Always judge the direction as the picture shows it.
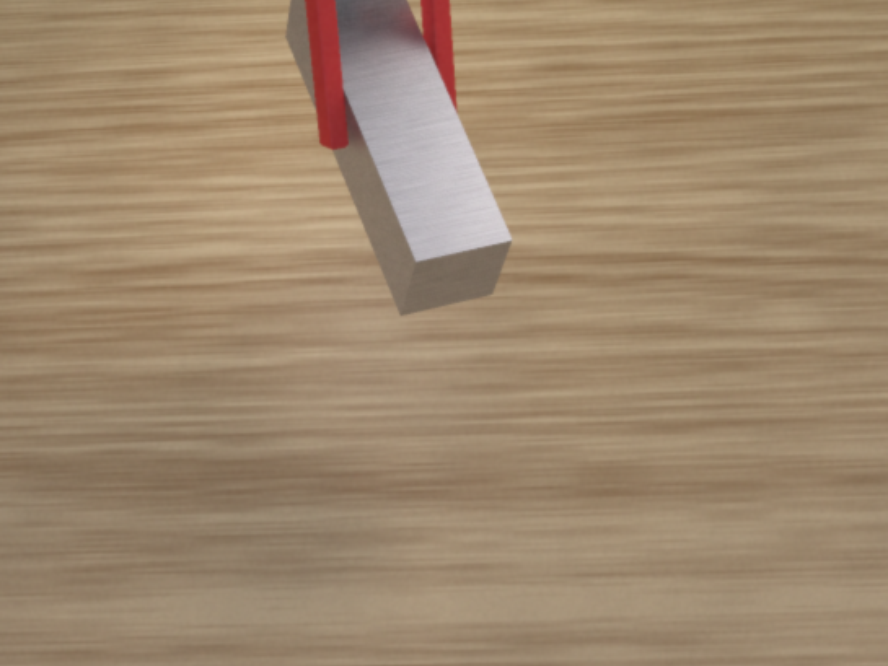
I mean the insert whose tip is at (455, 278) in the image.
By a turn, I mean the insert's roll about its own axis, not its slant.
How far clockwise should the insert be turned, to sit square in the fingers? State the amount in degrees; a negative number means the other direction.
7
